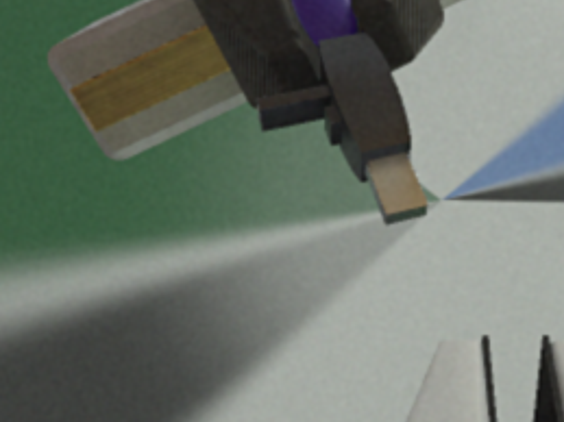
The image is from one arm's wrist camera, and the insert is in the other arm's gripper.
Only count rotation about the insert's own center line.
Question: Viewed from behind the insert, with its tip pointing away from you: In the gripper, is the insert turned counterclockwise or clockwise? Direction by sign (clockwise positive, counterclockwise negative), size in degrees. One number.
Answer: -18
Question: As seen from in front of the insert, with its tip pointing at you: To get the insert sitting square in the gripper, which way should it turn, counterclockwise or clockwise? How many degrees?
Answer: counterclockwise, 18°
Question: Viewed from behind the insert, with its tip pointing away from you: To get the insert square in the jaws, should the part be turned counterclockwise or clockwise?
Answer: clockwise
